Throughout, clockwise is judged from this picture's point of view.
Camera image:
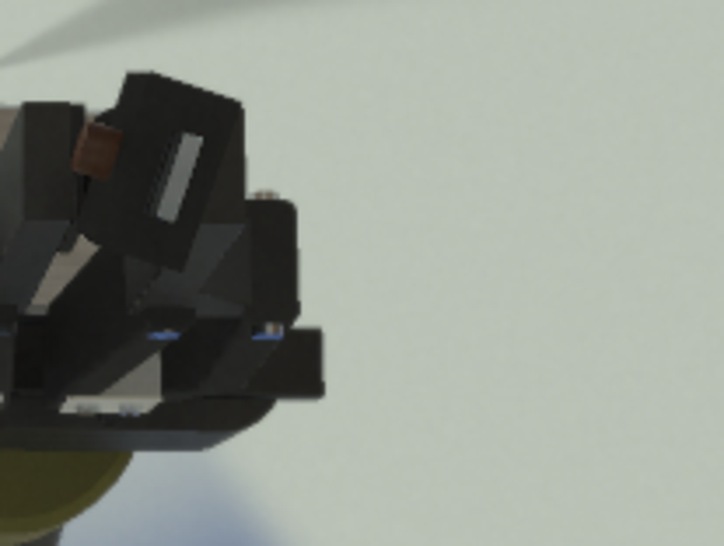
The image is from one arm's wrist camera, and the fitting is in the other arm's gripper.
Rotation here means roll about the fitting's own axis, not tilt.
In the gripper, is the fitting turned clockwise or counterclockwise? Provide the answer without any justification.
clockwise
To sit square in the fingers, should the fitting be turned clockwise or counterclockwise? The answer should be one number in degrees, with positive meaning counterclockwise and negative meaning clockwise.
16
